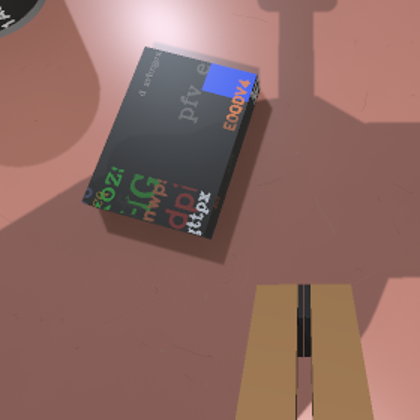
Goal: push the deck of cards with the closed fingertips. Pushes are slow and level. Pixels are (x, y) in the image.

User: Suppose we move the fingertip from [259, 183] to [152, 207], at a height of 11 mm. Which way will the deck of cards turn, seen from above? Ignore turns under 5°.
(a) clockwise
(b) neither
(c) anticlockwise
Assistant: a
